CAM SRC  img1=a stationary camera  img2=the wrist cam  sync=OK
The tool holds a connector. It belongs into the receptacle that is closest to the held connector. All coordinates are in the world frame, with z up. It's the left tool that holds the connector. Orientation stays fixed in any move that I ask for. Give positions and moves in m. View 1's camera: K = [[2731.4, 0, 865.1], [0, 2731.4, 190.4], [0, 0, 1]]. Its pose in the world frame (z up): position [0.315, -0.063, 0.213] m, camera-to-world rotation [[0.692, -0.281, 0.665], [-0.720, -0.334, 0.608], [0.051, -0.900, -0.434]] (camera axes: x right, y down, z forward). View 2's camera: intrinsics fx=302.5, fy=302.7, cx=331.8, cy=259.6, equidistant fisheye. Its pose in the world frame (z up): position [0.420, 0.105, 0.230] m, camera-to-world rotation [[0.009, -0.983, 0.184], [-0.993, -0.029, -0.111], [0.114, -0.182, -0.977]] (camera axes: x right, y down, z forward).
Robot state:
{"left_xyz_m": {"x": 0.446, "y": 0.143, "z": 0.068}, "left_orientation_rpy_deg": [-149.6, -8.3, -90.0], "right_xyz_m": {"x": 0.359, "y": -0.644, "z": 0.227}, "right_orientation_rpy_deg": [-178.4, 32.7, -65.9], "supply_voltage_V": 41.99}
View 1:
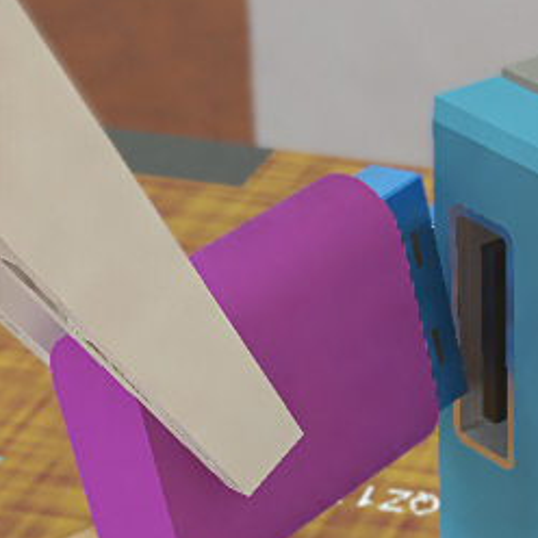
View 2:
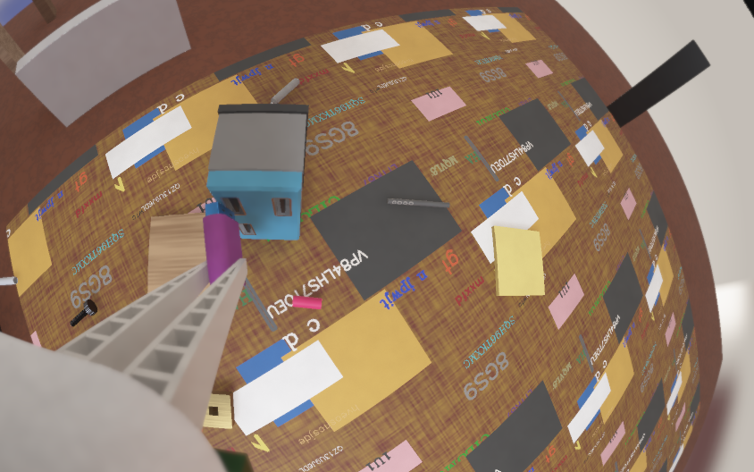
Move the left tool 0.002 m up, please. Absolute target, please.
{"x": 0.446, "y": 0.143, "z": 0.070}
